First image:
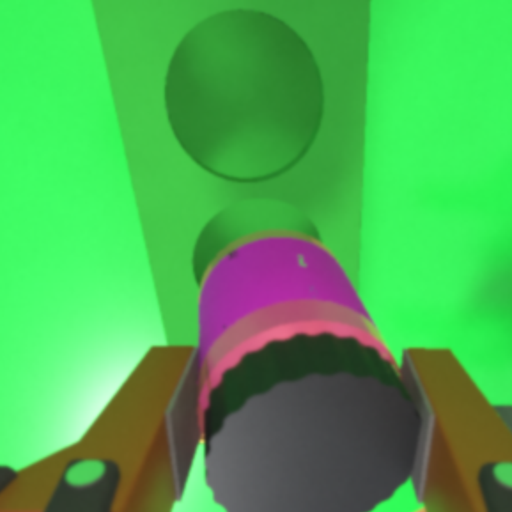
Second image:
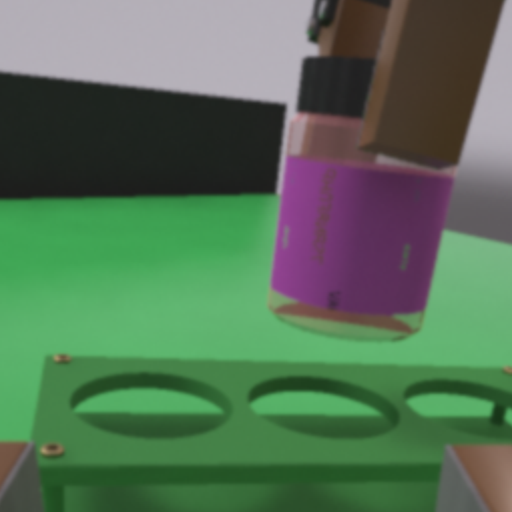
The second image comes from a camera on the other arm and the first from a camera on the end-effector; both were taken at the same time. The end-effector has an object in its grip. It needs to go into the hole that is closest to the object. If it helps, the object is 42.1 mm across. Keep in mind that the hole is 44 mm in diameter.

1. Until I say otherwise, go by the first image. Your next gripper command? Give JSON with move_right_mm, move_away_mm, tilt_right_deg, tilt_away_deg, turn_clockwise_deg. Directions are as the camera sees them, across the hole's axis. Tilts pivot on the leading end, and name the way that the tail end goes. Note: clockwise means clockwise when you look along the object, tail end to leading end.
{"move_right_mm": -1.1, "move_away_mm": 1.2, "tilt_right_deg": 1, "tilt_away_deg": 1, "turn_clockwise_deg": 0}
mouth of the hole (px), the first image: (260,263)
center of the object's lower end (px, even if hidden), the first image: (273,296)
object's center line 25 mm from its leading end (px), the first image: (286,344)
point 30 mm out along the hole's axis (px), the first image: (273,308)
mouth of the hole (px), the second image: (323,404)
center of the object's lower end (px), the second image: (342,320)
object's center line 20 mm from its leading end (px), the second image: (355,246)
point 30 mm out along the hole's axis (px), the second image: (339,304)
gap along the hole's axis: 25.6 mm
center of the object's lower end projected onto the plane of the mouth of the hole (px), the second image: (328,405)
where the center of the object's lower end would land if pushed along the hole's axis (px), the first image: (262,259)
